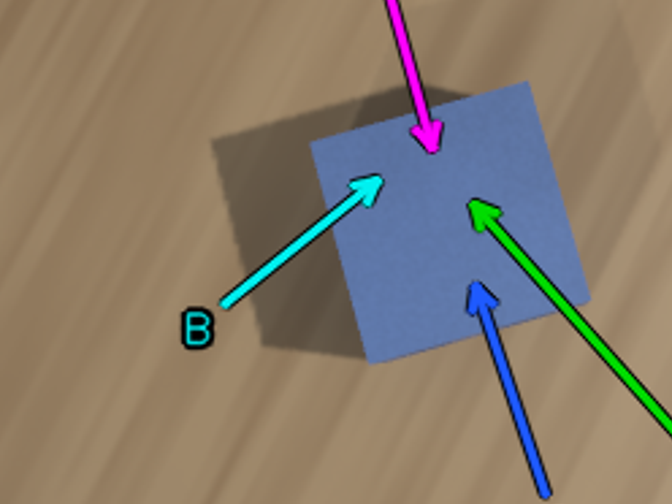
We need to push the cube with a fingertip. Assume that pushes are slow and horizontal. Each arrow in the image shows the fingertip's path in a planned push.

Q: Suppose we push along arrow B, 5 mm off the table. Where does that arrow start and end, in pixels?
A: From (224, 304) to (377, 180)

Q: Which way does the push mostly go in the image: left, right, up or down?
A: right

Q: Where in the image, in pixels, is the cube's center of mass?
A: (454, 227)

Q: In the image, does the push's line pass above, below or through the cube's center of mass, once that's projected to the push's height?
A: Above it

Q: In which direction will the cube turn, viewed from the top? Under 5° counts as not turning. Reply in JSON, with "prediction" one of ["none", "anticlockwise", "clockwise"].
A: {"prediction": "clockwise"}
